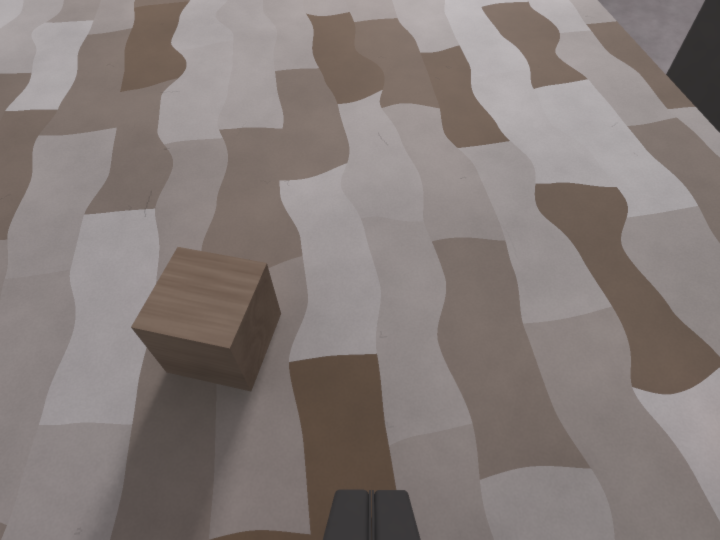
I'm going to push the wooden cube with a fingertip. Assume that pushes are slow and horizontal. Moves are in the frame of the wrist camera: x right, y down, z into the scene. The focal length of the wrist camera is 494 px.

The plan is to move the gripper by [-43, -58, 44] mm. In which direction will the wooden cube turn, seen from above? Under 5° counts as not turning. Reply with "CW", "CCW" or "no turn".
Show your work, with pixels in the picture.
The push goes from [371, 505] to [252, 289].
In the picture, it goes mostly up.
The center of mass is at [214, 319].
The push's line passes right of the center of mass.
Pushing up, right of the center of mass, turns it counterclockwise.
Answer: CCW
